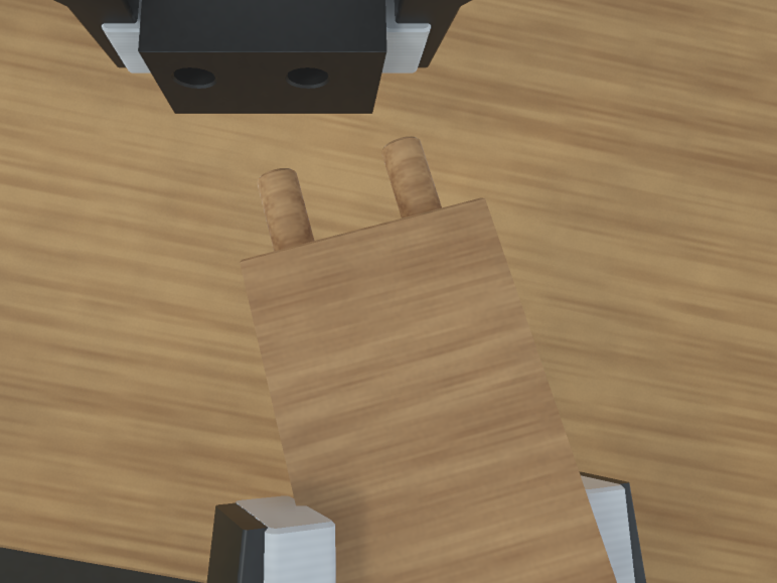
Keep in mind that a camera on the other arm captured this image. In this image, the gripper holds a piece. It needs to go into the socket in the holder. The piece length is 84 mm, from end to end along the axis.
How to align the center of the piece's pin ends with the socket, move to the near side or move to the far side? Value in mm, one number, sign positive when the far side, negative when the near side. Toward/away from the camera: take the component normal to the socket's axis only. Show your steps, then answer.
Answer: Tip at (338, 159), socket at (251, 78)
Gap along the axis ≈ 19.5 mm
Pushed straight in, it lands at (337, 55)
Its miss has a component of 24.8 px to the near side
Scale that way ≈ 2.53 px/mm
Offset = 24.8 / 2.53 = 9.8 mm
=> 9.8
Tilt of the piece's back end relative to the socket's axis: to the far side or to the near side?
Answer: Near side
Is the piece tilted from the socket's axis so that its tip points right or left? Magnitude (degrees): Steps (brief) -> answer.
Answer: Tip at (338, 159)
50 mm back along its center line: (424, 460)
If it were straight, that would be at (340, 470)
The difference has a component of 82.1 px right
At about 6.53 px/mm, that's 82.1 / 6.53 = 12.6 mm
Its back end leans asin(12.6 / 50) = 15° that way, so its tip points left
=> Left, 15 degrees
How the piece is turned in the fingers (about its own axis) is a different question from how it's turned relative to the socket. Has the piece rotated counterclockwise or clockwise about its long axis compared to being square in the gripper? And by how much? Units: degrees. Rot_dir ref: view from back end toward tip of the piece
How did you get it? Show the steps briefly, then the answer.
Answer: Across its tip, its midline runs from (257, 179) to (418, 138)
Square in the fingers, that would run from (261, 165) to (405, 153)
So it's rolled about 26° counterclockwise
=> Counterclockwise, 26 degrees
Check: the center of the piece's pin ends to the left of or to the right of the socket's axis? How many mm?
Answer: Right, 16.0 mm
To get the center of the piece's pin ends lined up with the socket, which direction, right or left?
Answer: Left
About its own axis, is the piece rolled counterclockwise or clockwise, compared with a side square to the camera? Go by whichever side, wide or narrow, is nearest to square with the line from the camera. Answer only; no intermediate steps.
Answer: Clockwise
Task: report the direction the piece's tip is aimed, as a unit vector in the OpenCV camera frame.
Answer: [-0.25, -0.94, 0.24]
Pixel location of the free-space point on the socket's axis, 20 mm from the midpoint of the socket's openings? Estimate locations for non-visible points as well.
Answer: (248, 177)
